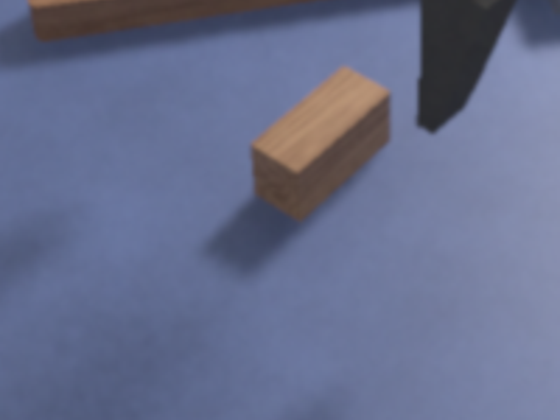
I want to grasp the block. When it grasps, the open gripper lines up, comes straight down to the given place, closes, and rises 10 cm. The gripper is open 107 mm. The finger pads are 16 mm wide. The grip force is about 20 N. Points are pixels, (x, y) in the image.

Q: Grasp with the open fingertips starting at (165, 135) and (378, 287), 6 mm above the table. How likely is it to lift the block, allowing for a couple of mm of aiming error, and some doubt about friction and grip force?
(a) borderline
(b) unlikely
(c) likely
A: a
